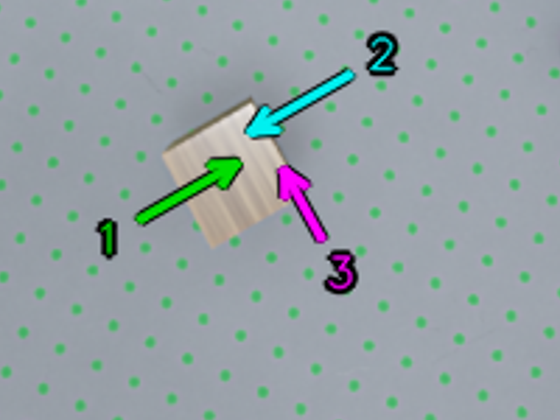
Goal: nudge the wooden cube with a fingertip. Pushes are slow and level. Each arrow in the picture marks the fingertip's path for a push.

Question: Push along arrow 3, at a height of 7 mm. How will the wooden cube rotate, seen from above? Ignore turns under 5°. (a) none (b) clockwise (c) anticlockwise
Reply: c
